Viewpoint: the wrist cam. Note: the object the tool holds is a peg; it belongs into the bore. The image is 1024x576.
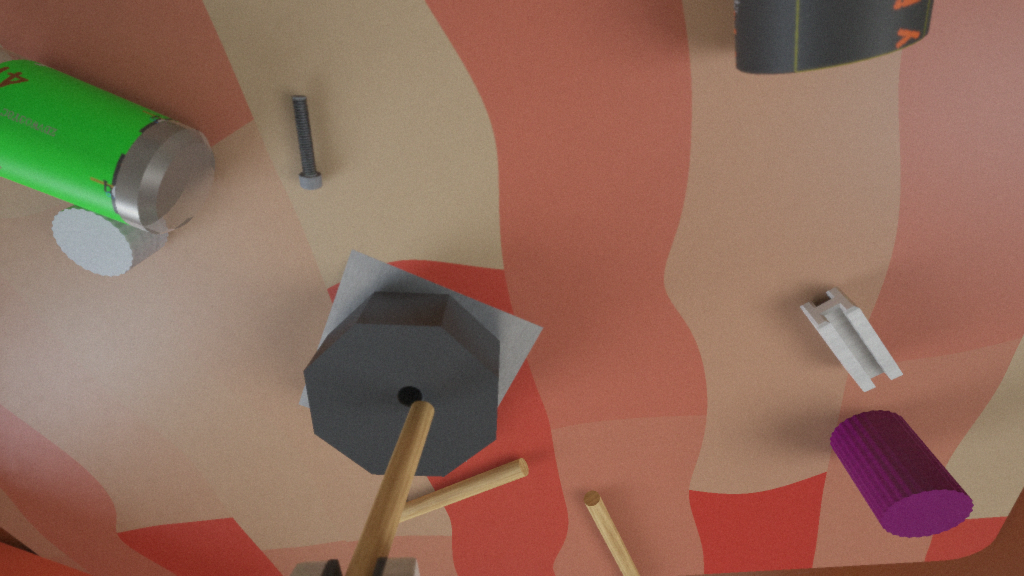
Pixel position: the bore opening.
x=410, y=396

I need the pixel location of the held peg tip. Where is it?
x=422, y=410

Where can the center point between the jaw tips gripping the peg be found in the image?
x=361, y=569

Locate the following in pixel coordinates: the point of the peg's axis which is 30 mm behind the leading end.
x=384, y=518

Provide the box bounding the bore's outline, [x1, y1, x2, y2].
[397, 386, 422, 406]

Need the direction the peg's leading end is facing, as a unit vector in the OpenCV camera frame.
[0.06, -0.43, 0.90]

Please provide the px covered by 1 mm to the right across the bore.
4.1

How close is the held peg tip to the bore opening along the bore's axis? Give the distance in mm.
2.7 mm

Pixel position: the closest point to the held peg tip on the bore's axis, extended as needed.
x=408, y=403

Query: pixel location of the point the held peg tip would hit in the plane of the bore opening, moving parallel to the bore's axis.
x=424, y=403

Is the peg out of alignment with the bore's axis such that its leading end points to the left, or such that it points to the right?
right

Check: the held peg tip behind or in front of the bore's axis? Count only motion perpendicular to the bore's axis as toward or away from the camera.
behind

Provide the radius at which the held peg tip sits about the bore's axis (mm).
3.8 mm
